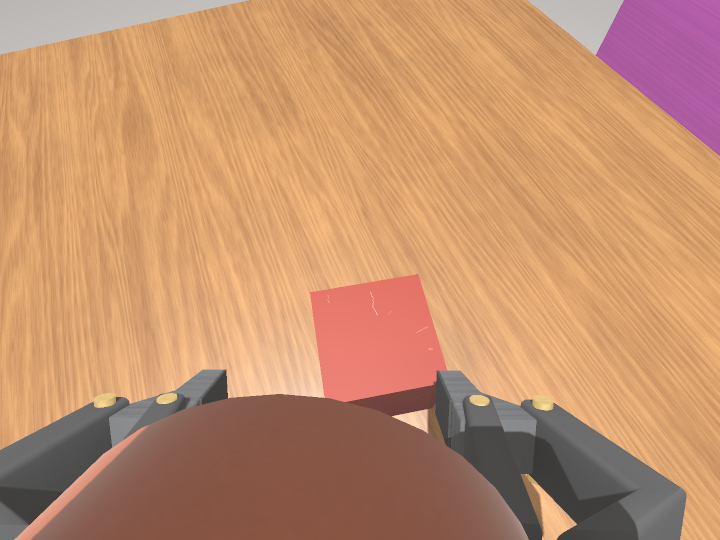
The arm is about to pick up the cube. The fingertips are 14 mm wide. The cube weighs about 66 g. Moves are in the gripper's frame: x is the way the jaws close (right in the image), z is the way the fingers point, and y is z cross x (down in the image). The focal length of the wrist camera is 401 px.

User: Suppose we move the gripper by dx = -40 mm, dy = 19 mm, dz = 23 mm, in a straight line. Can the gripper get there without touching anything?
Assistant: No

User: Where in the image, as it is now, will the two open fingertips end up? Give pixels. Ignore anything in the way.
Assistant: (144, 410) and (314, 411)

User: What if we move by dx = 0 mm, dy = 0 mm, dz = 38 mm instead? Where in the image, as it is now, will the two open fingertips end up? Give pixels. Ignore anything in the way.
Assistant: (259, 347) and (419, 348)

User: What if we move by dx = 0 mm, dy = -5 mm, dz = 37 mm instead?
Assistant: (258, 334) and (419, 334)

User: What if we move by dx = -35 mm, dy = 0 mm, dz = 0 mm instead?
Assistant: (112, 390) and (318, 391)

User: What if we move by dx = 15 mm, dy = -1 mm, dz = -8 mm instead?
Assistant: (272, 402) and (495, 403)

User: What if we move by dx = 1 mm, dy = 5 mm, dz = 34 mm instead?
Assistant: (261, 363) and (423, 364)

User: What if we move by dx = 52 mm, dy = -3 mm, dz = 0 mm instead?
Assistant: (400, 383) and (611, 384)
